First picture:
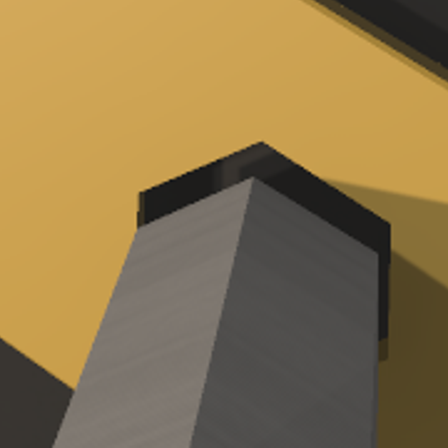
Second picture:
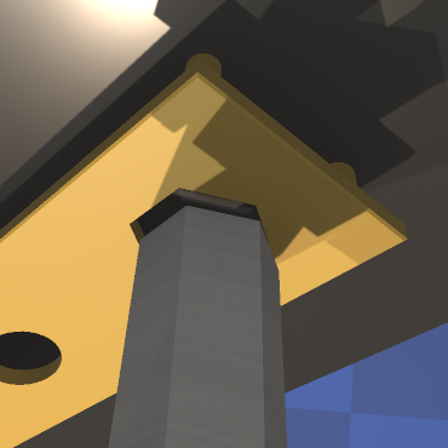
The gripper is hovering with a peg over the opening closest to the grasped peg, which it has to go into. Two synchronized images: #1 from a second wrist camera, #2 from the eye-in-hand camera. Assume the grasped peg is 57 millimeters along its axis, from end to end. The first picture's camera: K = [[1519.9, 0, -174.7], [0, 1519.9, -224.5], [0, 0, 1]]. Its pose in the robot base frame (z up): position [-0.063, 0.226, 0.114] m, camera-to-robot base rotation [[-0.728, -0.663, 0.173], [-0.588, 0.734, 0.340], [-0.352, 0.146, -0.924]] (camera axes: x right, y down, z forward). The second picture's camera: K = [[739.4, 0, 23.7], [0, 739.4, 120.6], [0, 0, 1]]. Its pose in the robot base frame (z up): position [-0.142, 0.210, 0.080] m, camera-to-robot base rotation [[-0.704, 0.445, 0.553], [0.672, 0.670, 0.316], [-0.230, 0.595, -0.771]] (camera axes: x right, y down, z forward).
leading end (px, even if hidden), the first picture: (256, 300)
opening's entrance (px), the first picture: (259, 274)
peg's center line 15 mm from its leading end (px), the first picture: (235, 405)
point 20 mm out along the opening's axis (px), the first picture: (232, 414)
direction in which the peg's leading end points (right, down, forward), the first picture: [0.35, -0.15, 0.92]
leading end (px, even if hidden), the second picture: (208, 252)
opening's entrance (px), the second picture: (200, 241)
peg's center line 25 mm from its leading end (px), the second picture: (200, 404)
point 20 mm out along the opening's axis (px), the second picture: (193, 354)
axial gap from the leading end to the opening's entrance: 1.7 mm
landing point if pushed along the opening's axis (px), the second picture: (209, 243)
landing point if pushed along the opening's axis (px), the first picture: (258, 289)
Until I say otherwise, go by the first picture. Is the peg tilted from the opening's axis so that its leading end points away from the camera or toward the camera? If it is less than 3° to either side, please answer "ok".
ok
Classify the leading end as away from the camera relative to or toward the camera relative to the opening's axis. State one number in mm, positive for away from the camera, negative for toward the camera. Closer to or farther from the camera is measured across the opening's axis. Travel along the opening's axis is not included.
1.3
